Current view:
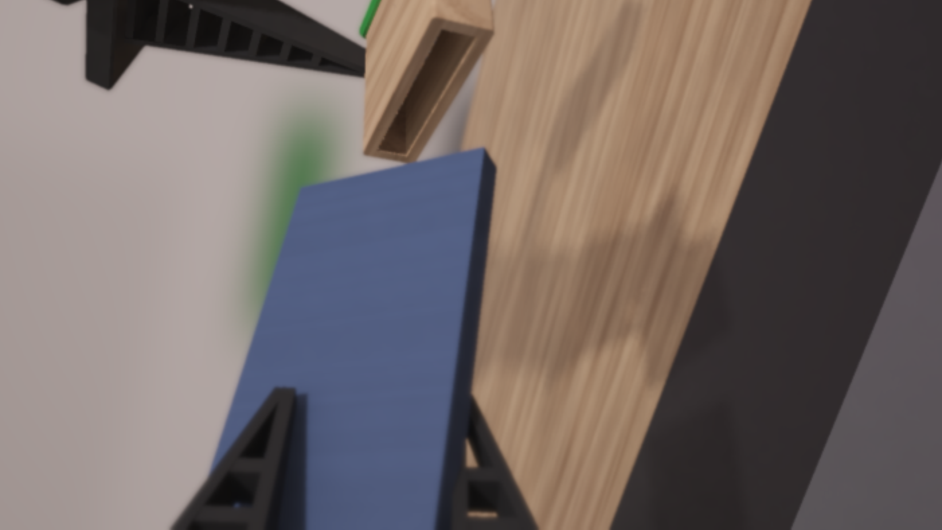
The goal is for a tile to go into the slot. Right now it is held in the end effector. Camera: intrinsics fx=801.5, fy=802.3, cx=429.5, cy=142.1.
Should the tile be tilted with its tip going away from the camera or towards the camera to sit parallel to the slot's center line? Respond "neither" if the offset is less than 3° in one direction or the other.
Towards
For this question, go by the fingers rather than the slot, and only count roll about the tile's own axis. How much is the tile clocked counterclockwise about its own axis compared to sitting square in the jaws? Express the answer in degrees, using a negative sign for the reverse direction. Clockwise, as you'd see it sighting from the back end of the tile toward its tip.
28
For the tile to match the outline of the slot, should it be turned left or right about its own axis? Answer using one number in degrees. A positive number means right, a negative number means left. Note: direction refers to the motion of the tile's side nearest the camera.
-43
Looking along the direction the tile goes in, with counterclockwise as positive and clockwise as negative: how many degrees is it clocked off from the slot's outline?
-43°
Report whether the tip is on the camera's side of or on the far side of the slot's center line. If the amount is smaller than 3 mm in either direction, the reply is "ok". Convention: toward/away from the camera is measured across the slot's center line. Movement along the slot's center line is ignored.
ok
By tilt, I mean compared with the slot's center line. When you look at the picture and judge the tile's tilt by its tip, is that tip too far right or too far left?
The tip is too far right.
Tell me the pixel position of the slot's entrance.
(422, 99)
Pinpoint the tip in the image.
(395, 176)
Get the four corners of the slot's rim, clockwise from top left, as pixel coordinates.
(442, 30), (475, 38), (406, 155), (377, 150)
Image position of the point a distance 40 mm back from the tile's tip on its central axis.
(335, 441)
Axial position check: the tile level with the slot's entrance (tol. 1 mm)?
No
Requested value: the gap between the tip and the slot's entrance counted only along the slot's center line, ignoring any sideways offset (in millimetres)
14 mm
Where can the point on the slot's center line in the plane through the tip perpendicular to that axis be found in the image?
(423, 173)
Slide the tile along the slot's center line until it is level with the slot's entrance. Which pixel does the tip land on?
(395, 103)
